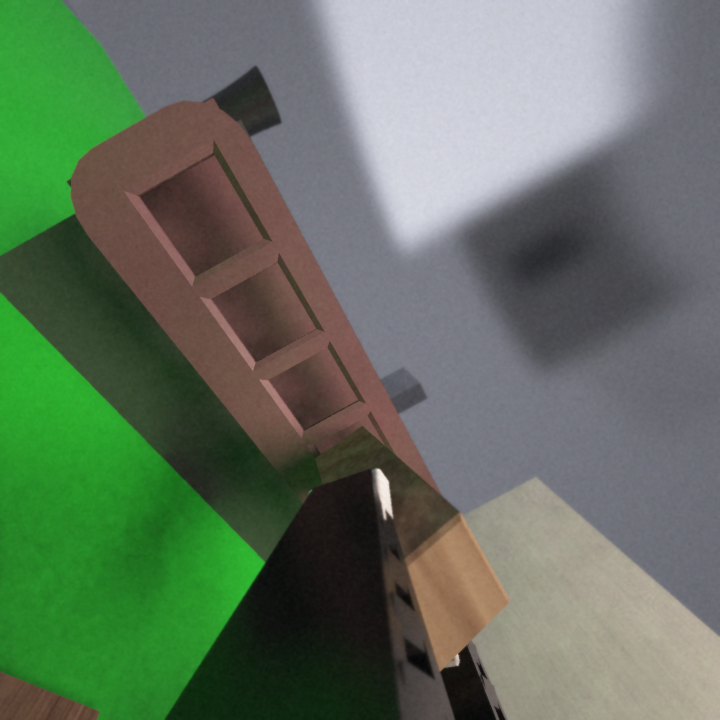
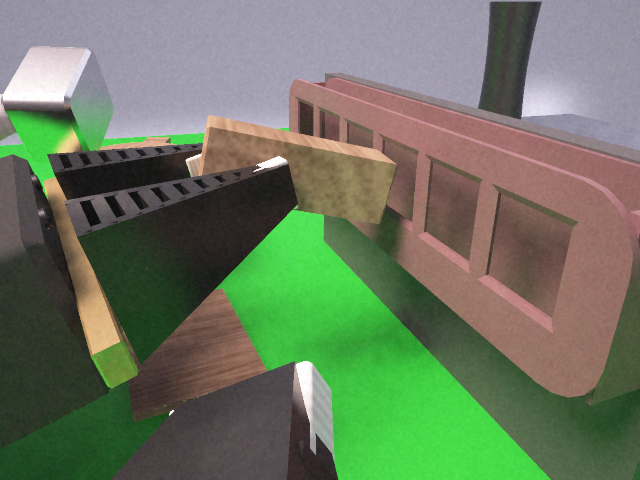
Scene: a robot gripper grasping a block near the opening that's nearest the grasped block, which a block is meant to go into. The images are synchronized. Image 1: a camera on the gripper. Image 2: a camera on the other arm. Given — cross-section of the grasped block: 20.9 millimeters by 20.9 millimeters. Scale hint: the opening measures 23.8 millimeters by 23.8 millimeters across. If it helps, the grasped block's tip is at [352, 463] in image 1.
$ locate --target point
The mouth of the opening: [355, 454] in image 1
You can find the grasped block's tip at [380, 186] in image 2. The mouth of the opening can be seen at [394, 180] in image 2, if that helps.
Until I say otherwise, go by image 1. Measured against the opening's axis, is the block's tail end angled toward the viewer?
yes

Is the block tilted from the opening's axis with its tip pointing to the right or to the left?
left
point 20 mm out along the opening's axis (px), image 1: [363, 491]
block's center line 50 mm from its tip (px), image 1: [412, 556]
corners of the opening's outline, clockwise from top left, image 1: [313, 446], [368, 417], [393, 461], [343, 488]
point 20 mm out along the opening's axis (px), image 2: [341, 187]
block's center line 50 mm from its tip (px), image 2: [236, 159]
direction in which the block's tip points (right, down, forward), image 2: [0.95, 0.15, 0.27]
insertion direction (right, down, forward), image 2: [0.93, -0.14, 0.34]
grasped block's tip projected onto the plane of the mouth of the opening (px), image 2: [393, 184]
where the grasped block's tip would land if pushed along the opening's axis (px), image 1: [351, 455]
